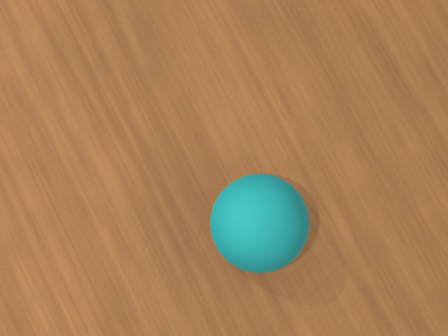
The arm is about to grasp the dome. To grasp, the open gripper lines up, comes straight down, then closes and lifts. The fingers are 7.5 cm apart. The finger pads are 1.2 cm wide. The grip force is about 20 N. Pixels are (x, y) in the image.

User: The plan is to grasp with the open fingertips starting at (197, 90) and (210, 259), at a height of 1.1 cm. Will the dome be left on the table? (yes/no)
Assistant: yes
